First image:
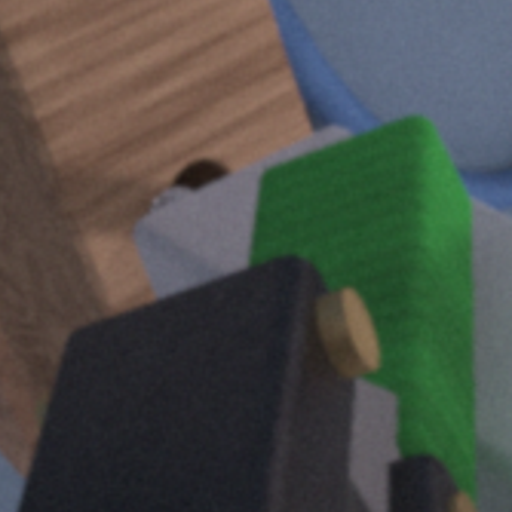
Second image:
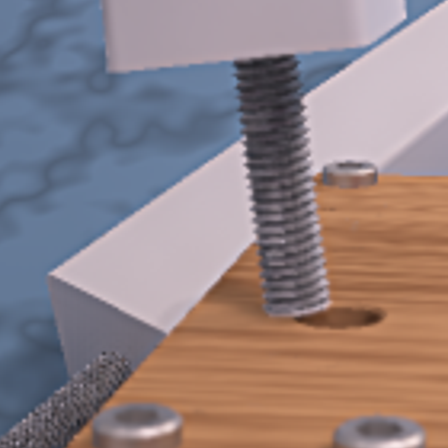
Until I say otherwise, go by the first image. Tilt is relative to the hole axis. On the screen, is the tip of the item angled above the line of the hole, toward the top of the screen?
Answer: Yes
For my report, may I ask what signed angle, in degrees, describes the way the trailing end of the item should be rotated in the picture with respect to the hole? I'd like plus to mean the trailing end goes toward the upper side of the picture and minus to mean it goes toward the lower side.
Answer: +4°
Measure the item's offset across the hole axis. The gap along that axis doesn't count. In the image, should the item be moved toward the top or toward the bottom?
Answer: Top
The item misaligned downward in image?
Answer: Yes
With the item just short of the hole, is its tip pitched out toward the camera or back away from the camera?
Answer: Back away from the camera
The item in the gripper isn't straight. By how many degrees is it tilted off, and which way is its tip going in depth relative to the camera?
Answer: 5°, tip away from the camera
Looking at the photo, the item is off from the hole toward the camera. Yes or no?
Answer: Yes
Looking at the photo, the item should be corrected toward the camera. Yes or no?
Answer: No
